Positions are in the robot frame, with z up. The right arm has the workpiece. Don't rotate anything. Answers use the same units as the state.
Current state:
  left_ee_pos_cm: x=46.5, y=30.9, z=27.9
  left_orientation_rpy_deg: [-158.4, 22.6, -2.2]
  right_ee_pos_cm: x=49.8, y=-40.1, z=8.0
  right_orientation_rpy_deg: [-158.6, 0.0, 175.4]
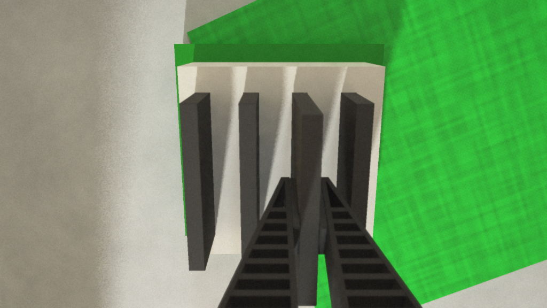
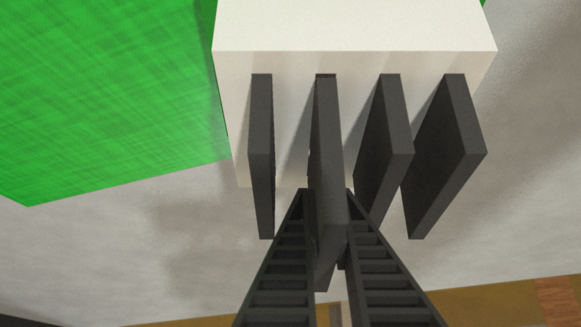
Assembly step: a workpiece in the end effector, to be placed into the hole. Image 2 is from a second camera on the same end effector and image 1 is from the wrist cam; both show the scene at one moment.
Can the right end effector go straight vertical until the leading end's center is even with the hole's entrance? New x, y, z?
x=49.8, y=-40.1, z=7.9
